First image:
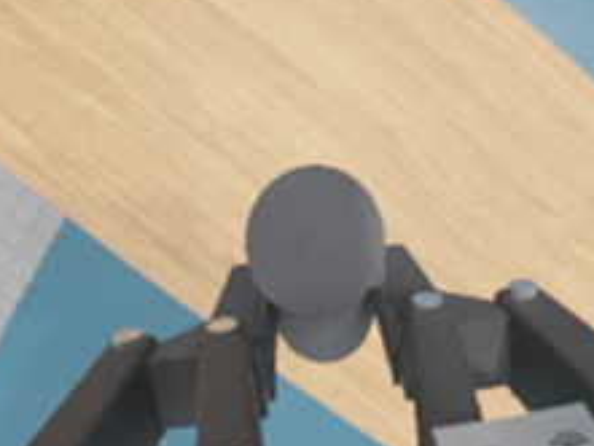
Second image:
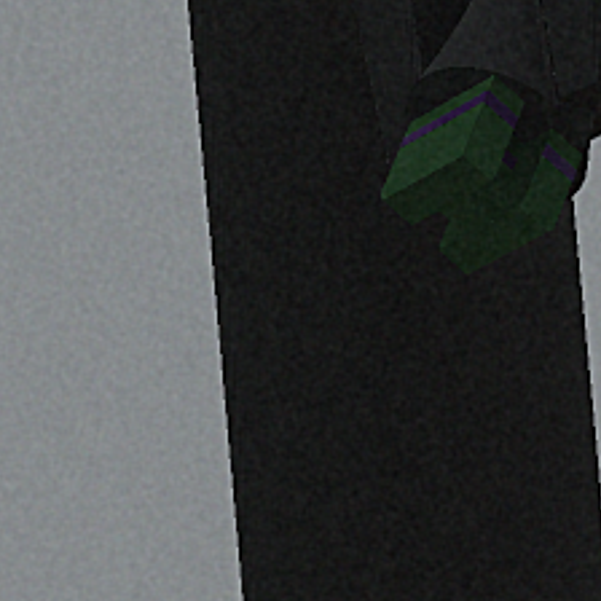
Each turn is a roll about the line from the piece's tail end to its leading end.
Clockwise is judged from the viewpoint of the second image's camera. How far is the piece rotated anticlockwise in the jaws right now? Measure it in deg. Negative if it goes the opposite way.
5
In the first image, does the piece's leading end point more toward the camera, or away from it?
Away
